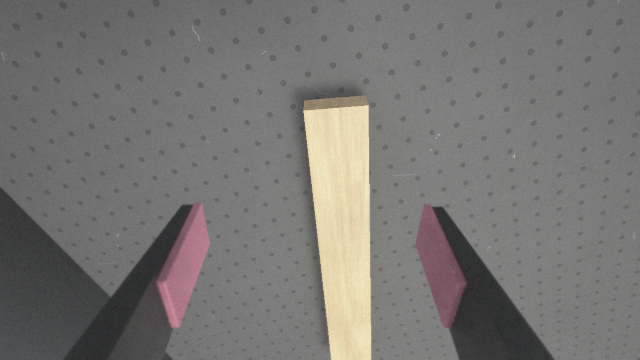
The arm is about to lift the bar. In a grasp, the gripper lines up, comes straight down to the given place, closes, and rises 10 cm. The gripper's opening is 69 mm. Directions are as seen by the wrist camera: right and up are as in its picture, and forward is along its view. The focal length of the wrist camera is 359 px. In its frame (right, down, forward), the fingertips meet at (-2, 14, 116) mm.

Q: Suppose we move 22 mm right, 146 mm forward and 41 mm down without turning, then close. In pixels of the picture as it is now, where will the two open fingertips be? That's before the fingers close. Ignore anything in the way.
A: (299, 255) and (393, 255)

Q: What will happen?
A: It's held firmly, and lifts cleanly.

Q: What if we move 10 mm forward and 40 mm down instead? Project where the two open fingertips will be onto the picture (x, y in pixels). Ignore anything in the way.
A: (215, 332) and (410, 333)

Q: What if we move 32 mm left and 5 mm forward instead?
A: (115, 221) and (320, 222)
